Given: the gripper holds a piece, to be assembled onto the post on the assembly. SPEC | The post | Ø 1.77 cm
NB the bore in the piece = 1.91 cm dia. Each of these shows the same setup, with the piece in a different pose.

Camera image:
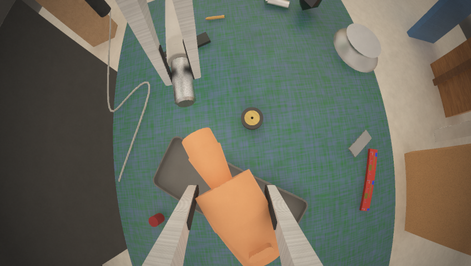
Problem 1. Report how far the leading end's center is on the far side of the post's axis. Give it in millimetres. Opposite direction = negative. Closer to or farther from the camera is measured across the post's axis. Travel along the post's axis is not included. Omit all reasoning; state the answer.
-7.9

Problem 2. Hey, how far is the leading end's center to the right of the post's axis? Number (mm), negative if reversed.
3.6
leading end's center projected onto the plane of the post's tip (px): (189, 98)

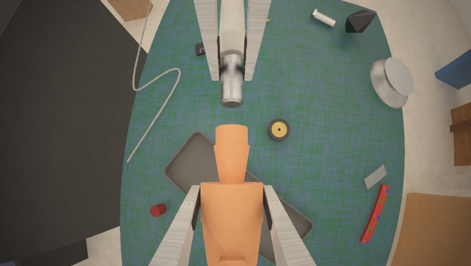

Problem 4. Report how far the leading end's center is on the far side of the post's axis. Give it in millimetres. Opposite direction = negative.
0.0

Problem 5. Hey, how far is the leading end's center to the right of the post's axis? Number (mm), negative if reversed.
0.0

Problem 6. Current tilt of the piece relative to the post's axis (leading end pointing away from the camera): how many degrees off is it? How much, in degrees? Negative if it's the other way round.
0.0
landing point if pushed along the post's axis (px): (231, 104)

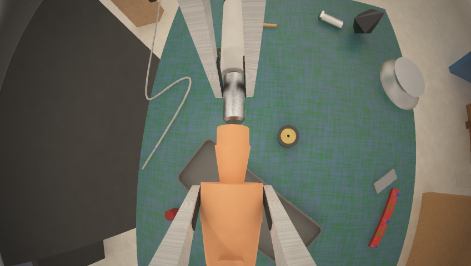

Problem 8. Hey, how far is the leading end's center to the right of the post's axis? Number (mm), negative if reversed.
-0.7

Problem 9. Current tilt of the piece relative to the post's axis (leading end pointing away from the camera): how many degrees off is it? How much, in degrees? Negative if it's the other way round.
0.1
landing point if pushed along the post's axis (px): (233, 117)

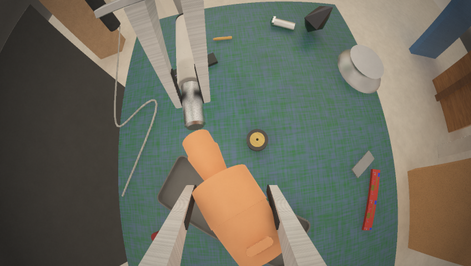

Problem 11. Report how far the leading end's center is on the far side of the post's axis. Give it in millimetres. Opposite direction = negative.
-6.0

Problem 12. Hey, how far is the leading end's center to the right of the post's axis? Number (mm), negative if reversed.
-0.9

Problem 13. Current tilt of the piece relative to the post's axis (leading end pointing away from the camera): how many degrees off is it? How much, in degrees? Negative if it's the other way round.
12.3
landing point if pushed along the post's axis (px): (193, 124)

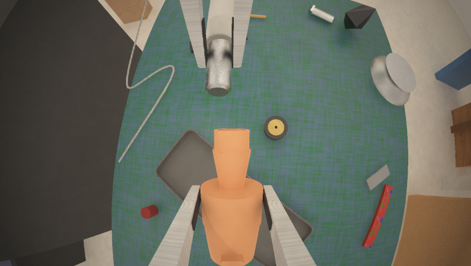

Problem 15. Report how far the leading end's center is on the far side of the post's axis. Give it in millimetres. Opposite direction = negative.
3.2

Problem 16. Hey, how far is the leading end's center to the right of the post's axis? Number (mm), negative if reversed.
9.2

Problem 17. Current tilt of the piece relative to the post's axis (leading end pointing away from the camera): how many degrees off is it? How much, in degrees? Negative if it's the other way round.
-19.1
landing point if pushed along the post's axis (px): (231, 94)

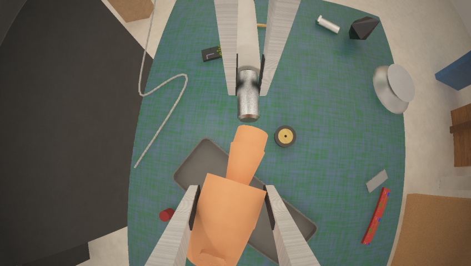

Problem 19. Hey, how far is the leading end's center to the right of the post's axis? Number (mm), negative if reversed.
3.1

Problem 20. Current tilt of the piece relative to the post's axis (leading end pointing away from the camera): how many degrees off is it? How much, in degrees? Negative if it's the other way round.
5.3
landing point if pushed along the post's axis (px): (252, 117)

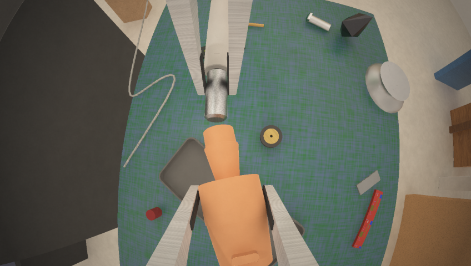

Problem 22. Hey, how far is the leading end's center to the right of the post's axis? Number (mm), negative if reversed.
2.0

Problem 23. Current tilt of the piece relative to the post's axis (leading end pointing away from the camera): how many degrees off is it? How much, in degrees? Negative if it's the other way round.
9.4
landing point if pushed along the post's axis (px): (218, 119)

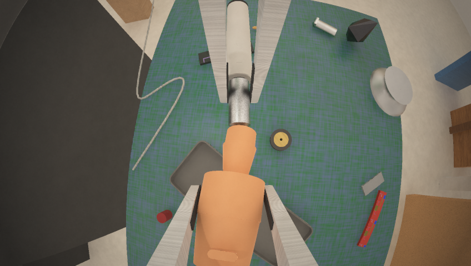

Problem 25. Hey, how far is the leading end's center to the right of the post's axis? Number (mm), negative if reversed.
1.7

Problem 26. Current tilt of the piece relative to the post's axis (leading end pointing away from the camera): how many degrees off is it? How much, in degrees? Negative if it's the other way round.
16.3
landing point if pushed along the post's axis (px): (241, 126)
